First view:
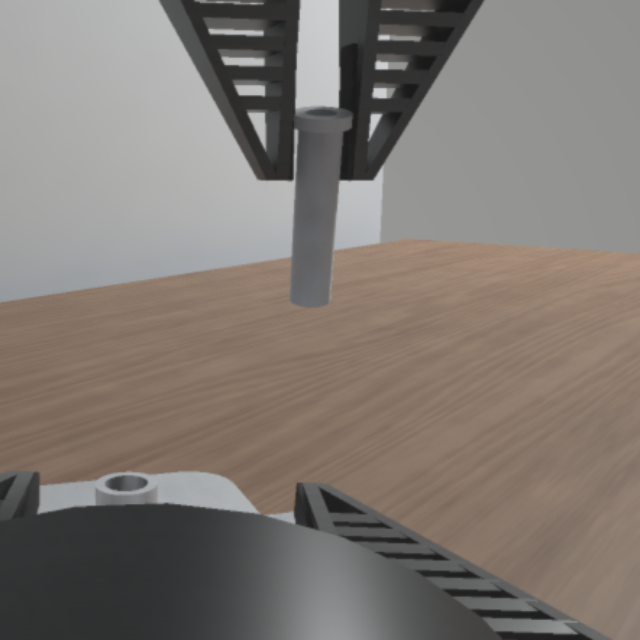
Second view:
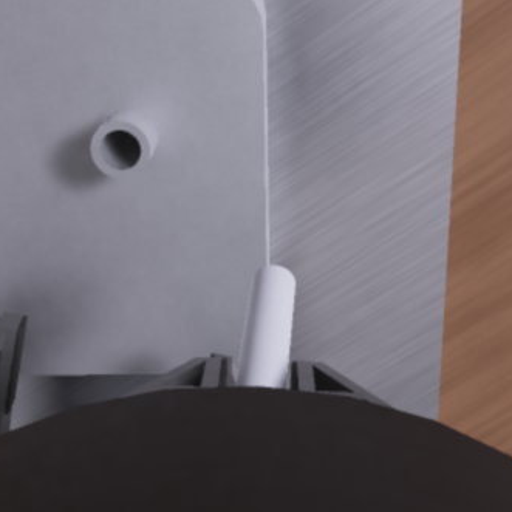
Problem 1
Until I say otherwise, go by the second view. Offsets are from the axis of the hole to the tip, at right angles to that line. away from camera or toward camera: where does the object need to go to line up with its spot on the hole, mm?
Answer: toward camera, 3 mm
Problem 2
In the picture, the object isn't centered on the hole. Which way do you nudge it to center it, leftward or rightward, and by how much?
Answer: Leftward, 33 mm
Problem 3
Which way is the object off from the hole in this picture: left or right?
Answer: right
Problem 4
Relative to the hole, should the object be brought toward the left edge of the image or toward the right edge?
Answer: It should be brought toward the left edge.
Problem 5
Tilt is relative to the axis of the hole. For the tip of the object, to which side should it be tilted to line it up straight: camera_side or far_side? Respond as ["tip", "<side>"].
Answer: ["tip", "far_side"]
